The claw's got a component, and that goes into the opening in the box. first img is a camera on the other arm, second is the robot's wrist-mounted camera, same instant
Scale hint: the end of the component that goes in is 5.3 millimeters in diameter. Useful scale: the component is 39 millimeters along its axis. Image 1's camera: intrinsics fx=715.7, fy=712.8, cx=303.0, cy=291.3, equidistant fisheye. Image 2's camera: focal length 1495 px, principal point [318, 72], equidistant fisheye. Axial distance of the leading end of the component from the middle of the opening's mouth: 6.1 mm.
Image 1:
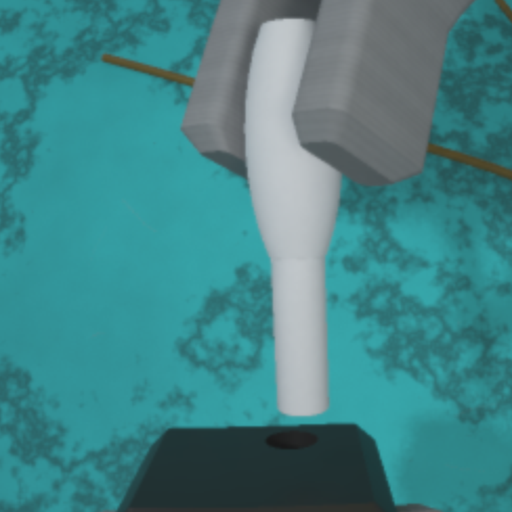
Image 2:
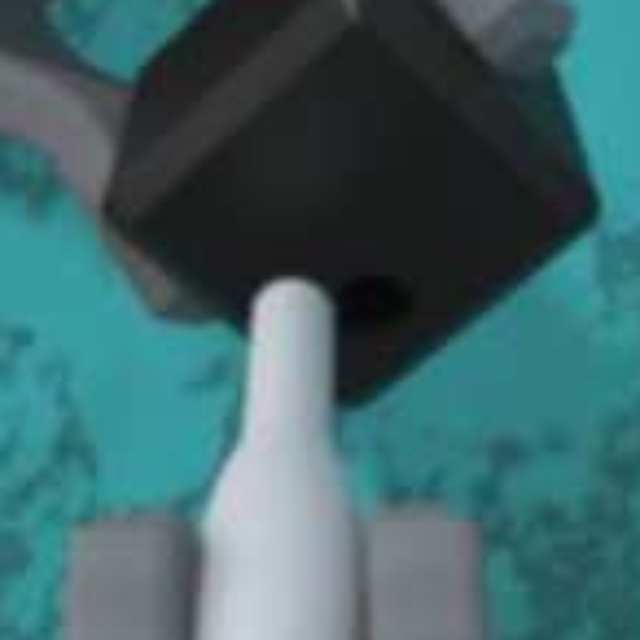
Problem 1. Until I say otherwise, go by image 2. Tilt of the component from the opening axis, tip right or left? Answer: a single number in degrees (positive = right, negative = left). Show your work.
Tip at [292, 310]
30 mm back along its center line: [280, 620]
If it were straight, that would be at [280, 620]
The difference has a component of 0.0 px left
At about 18.93 px/mm, that's 0.0 / 18.93 = 0.0 mm
Its rear end leans asin(0.0 / 30) = 0° that way
Final answer: 0
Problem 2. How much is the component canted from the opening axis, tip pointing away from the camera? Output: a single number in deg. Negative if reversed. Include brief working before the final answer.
If it were straight, the component would be seen about 34° from end-on
It's seen about 34° from end-on
Its rear end leans 34 - 34 = 0°
Final answer: 0
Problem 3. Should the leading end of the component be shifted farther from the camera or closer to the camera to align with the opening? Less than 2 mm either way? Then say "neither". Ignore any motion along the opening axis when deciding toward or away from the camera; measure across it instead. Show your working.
Image 2: tip at [292, 310], opening at [374, 309]
Image 1: tip at [303, 408], opening at [291, 439]
Let g be the gap along the axis, d the offset away from image 2's camera, and s the offset to the right in image 2
s ≈ -5.8 mm
In image 2 it looks -0.1 mm out along the axis: 0.55 g + 0.83 d + 0.04 s = -0.1
In image 1 it looks 3.2 mm out along the axis: 0.94 g + 0.25 d + 0.25 s = 3.2
Solving: g = 6.0 mm, d = -3.8 mm
Final answer: Farther
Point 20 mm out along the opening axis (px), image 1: [284, 267]
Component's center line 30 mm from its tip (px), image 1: [292, 113]
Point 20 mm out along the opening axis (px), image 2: [381, 482]
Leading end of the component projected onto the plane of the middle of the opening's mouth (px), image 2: [294, 264]
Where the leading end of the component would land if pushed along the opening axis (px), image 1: [305, 462]
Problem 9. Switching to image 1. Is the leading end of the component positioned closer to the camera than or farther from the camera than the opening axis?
Closer
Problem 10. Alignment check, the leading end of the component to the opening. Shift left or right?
Left
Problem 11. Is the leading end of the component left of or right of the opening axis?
Right
